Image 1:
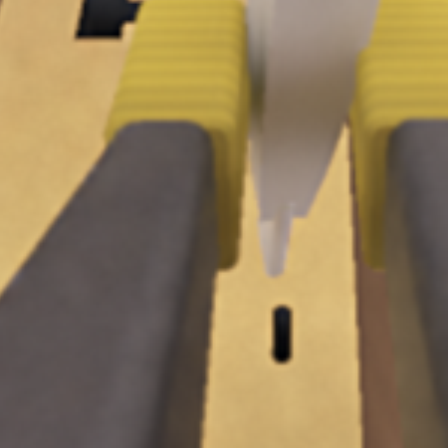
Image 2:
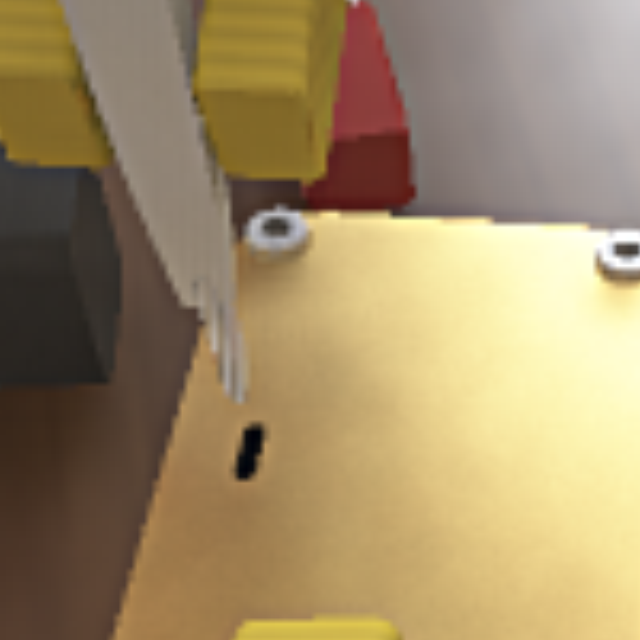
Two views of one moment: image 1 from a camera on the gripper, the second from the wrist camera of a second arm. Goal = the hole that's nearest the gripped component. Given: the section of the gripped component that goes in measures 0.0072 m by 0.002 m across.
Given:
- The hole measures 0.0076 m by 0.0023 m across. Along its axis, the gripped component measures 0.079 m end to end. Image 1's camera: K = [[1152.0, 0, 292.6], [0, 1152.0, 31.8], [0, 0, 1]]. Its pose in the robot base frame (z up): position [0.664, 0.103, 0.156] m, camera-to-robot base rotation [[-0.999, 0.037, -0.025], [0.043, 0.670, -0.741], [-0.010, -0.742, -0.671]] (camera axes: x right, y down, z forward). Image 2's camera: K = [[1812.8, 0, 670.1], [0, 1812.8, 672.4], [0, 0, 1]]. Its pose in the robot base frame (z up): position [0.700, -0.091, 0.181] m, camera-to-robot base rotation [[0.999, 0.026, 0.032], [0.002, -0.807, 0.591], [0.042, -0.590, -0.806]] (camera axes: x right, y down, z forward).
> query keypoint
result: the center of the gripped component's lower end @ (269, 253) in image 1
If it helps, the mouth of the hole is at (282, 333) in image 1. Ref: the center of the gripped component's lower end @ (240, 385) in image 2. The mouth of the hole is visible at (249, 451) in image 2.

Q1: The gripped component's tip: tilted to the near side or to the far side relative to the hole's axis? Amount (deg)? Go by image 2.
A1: near side, 8°

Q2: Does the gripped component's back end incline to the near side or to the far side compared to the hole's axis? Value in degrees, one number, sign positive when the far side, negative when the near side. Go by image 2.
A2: 8

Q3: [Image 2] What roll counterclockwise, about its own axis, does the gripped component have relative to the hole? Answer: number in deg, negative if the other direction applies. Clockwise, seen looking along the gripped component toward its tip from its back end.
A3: 10

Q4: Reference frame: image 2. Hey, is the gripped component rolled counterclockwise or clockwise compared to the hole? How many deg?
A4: counterclockwise, 10°

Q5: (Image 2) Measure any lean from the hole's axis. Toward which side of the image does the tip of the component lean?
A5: Right

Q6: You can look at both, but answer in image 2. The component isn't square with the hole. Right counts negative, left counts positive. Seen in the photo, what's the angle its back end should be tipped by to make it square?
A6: -4°

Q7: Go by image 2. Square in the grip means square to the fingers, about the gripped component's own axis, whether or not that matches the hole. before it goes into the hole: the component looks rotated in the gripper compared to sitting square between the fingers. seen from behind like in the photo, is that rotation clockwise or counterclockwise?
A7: counterclockwise

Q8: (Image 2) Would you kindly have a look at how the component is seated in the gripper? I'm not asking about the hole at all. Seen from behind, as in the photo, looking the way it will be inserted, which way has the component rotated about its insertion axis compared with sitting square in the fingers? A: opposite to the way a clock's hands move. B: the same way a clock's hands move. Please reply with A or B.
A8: A

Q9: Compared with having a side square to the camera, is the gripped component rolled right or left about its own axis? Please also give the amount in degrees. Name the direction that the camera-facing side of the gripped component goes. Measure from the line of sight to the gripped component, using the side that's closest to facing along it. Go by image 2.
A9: Unclear from this view: probably between 20° left and 9° right. I'd look again from closer, or from another side.

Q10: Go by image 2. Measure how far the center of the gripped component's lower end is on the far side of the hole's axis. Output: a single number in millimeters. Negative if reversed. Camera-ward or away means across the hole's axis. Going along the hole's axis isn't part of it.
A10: -2

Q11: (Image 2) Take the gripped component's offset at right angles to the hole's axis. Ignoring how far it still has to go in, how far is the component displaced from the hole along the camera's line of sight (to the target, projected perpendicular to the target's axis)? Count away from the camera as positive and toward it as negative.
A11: -2 mm

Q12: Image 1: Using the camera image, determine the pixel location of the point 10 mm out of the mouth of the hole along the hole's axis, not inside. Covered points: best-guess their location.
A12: (280, 278)

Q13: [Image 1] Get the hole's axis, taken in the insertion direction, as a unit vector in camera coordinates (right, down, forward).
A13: [0.01, 0.74, 0.67]

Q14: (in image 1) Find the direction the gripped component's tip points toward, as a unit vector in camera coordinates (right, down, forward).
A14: [-0.09, 0.66, 0.74]

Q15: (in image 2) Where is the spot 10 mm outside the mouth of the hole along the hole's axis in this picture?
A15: (234, 378)

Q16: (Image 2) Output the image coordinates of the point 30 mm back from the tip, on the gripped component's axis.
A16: (154, 89)

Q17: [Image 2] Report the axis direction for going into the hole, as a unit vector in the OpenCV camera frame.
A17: [-0.04, 0.59, 0.81]

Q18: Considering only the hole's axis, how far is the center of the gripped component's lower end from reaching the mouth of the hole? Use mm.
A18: 11 mm

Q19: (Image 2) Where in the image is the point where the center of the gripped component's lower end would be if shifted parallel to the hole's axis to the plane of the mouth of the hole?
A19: (257, 468)

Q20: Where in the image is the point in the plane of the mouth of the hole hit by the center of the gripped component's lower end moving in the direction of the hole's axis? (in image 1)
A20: (271, 317)

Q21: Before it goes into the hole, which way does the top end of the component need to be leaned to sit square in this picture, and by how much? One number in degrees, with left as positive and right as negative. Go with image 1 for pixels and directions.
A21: 6°

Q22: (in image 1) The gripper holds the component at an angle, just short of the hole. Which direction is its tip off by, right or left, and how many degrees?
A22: Left, 6 degrees
